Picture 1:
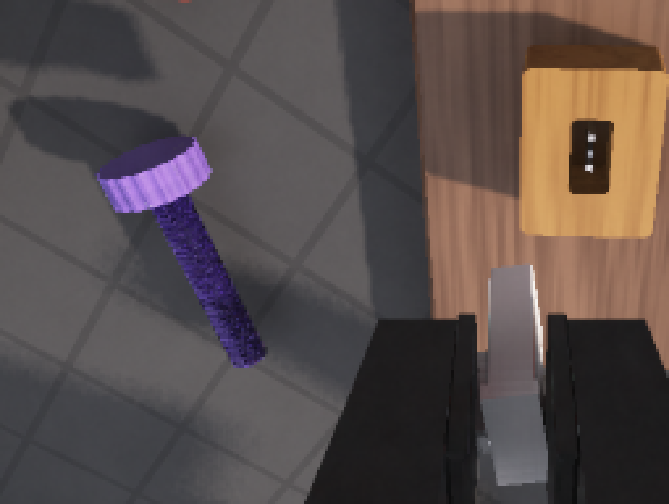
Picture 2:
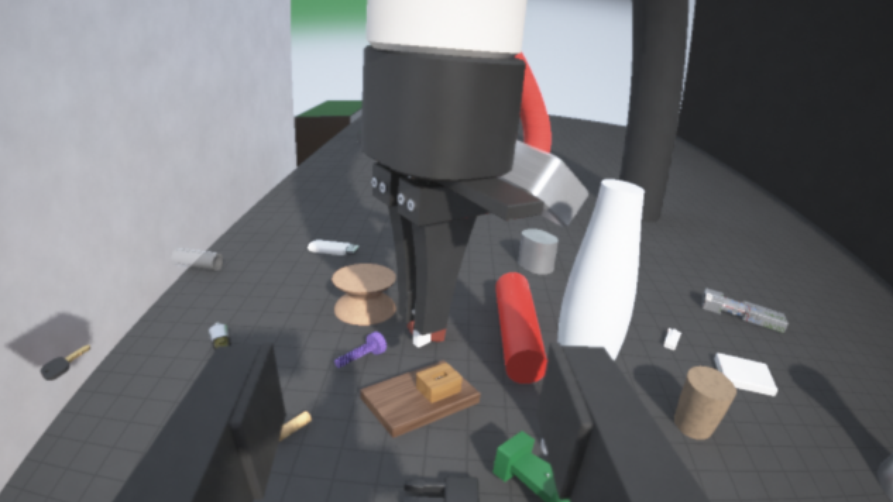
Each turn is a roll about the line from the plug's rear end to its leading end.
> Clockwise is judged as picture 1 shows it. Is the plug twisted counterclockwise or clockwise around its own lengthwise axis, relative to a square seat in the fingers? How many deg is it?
counterclockwise, 8°

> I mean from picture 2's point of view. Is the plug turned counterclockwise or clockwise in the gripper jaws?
counterclockwise

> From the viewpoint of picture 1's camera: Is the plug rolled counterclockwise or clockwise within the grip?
counterclockwise

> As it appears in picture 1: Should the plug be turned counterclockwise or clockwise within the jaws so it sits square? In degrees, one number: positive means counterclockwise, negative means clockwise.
-8
